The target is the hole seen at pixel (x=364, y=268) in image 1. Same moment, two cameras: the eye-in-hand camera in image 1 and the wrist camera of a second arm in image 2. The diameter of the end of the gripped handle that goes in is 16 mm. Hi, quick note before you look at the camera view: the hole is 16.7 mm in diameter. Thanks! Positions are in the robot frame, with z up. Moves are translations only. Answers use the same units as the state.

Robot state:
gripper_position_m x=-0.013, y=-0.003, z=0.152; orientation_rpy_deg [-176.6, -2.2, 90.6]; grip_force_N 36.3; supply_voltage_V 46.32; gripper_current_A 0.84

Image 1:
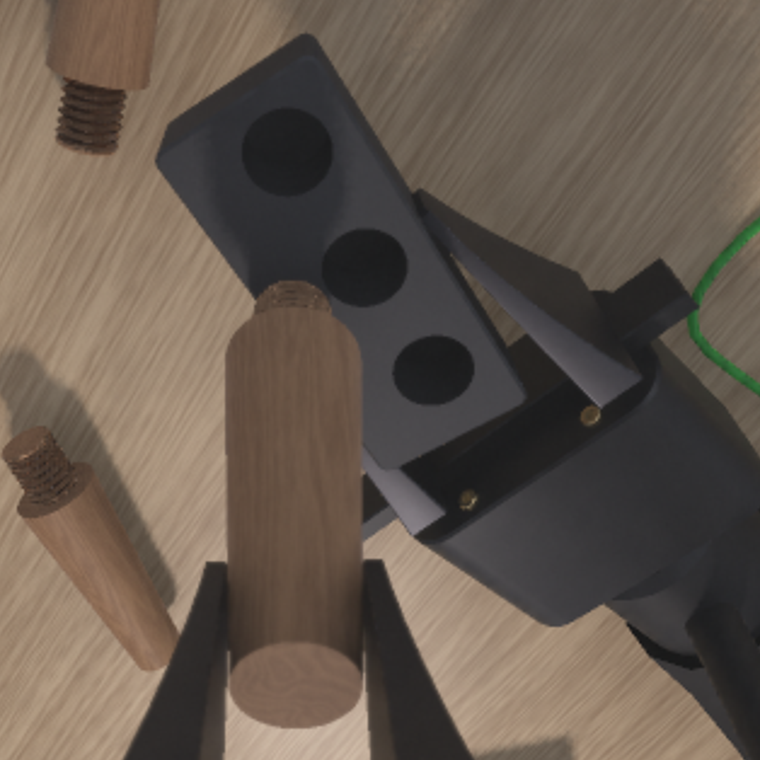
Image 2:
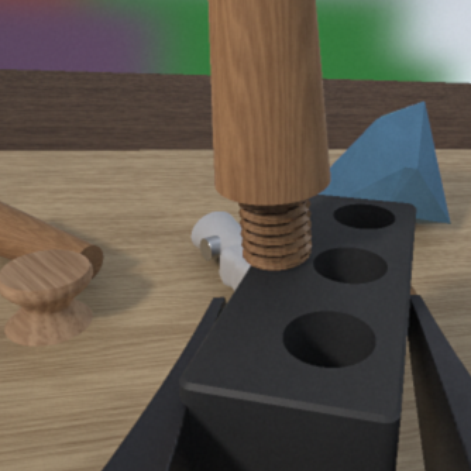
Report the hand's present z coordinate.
0.152
